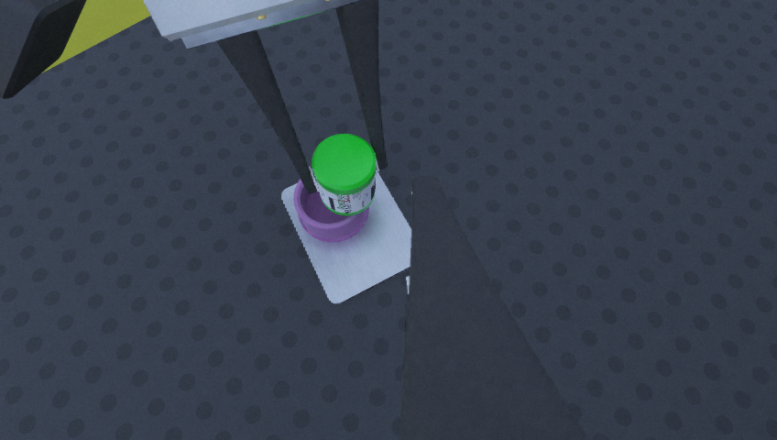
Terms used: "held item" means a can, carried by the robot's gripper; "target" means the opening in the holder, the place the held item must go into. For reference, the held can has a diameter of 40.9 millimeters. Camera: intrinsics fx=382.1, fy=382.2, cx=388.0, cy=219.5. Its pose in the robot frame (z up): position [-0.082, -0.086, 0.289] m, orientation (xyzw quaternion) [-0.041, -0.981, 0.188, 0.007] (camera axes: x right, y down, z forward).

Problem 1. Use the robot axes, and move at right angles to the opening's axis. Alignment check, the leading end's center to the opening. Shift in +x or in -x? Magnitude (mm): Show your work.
Move right ≈ -14.2 mm, along [-0.98, -0.21, 0.00]
Move away from the camera ≈ 1.5 mm, along [0.21, -0.98, 0.00]
x: -14.2 × -0.98 + 1.5 × 0.21 = 14.2 mm
Final answer: 14.2 mm +x
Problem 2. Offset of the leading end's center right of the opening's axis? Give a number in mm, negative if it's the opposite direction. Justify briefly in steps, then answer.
Leading end at (347, 191), opening at (329, 195)
Gap along the axis ≈ 1.1 mm
Pushed straight in, it lands at (348, 191)
Its miss has a component of 19.1 px right
Scale that way ≈ 1.34 px/mm
Offset = 19.1 / 1.34 = 14.3 mm
Final answer: 14.3
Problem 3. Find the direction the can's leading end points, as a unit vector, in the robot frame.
[0.05, -0.02, -1.00]
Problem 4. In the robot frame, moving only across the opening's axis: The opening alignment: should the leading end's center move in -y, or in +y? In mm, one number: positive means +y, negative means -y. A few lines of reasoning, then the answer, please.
Move right ≈ -14.2 mm, along [-0.98, -0.21, 0.00]
Move away from the camera ≈ 1.5 mm, along [0.21, -0.98, 0.00]
y: -14.2 × -0.21 + 1.5 × -0.98 = 1.5 mm
Final answer: 1.5
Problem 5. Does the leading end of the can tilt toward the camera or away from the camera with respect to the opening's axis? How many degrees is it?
2° away
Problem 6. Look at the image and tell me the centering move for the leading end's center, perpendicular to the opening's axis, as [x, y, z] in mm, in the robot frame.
[14.2, 1.5, 0.0]
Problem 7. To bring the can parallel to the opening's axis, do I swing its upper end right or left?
Left
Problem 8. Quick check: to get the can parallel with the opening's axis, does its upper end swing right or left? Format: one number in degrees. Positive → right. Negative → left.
-2
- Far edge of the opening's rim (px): (322, 170)
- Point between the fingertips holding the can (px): (347, 178)
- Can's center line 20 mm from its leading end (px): (346, 179)
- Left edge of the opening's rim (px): (300, 202)
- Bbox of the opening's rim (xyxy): [299, 169, 358, 222]
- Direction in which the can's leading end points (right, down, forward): [-0.05, 0.35, 0.93]
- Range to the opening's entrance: 29.0 cm
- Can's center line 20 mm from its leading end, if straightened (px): (345, 178)
